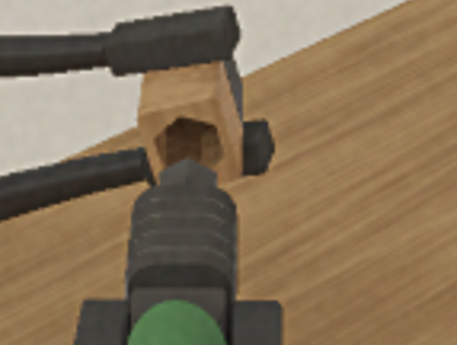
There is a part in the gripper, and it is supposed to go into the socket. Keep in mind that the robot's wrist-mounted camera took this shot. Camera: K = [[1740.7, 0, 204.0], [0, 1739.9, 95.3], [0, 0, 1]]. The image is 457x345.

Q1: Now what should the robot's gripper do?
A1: Twist the part 15 degrees anticlockwise, as seen from its back end. Then guide it straight in.
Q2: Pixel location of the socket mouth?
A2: (189, 147)
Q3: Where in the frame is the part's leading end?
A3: (187, 185)
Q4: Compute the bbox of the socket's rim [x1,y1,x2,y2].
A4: [154, 116, 224, 178]
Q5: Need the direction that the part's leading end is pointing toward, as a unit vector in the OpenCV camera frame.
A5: [0.02, -0.43, 0.90]
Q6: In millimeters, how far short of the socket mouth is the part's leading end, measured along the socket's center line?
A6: 11 mm
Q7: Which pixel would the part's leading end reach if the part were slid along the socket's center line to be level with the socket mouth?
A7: (190, 147)
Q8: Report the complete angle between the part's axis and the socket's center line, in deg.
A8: 0 degrees
